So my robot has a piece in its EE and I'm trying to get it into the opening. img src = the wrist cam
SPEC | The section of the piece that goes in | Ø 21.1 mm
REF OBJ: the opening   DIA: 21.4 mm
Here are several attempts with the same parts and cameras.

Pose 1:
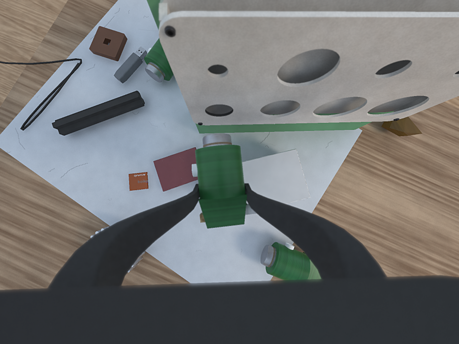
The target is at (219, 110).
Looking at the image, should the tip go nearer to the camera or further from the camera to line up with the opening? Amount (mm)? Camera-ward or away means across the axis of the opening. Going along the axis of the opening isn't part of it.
Further, 2.0 mm
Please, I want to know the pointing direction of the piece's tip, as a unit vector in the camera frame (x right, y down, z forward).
[-0.10, -0.99, 0.02]
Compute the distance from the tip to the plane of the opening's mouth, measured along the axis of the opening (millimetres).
20.7 mm

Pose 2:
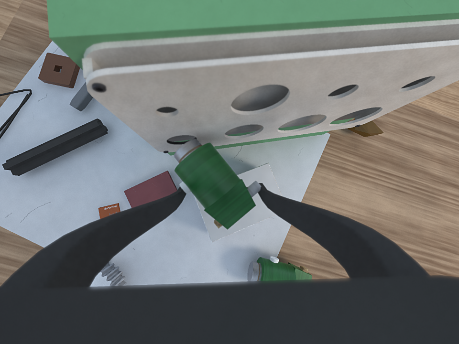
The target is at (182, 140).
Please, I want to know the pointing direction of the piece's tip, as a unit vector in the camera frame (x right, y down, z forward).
[-0.63, -0.78, 0.00]
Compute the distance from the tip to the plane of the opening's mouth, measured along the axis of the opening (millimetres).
5.6 mm

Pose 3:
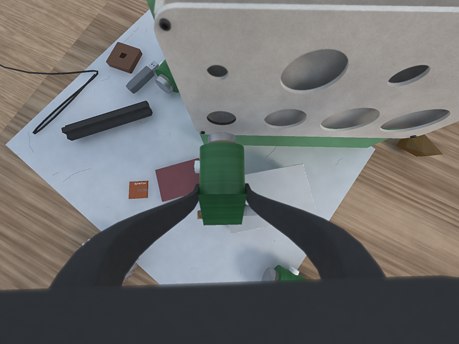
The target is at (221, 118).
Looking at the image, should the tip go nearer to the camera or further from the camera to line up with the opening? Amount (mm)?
Nearer, 7.0 mm
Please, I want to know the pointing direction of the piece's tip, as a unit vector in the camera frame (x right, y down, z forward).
[-0.02, -0.99, 0.13]
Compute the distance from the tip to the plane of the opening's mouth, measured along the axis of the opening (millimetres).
11.2 mm

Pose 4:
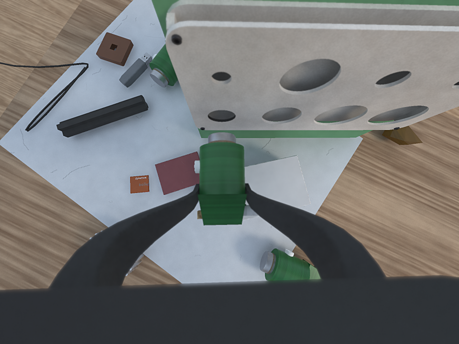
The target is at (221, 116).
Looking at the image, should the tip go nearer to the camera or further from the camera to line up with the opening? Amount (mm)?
0.0 mm
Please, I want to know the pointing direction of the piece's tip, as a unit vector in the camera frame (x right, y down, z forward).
[-0.02, -0.99, 0.13]
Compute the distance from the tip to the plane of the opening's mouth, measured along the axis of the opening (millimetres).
16.2 mm

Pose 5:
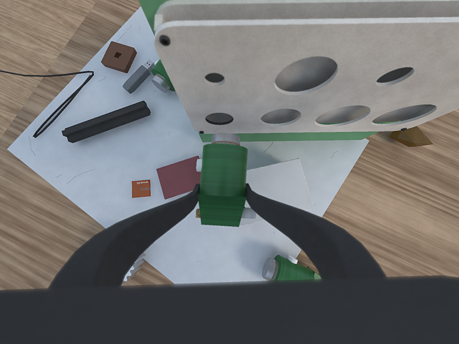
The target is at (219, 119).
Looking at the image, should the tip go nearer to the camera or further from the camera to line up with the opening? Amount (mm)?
Further, 0.4 mm
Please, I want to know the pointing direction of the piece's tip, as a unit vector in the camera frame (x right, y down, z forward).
[0.07, -0.99, 0.08]
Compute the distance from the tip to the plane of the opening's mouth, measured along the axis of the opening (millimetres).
14.1 mm

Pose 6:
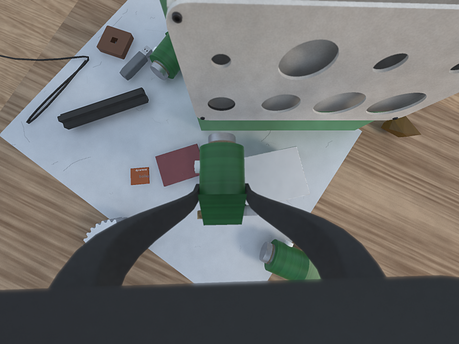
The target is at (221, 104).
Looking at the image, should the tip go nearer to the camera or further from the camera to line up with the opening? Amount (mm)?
0.0 mm
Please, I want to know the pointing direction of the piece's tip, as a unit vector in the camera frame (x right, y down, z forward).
[-0.02, -0.99, 0.13]
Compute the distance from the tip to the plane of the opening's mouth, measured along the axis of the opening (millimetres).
26.0 mm

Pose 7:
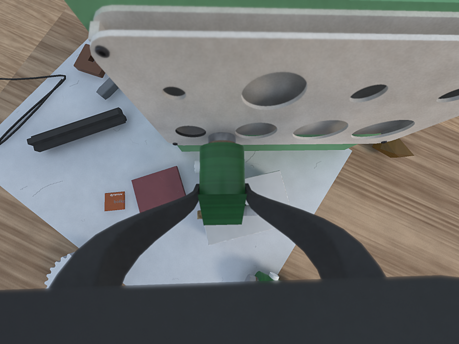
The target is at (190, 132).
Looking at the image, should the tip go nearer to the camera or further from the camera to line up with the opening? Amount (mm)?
Nearer, 6.8 mm
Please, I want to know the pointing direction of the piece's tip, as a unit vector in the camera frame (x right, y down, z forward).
[-0.02, -0.99, 0.13]
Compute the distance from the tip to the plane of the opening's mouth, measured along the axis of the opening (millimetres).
0.5 mm
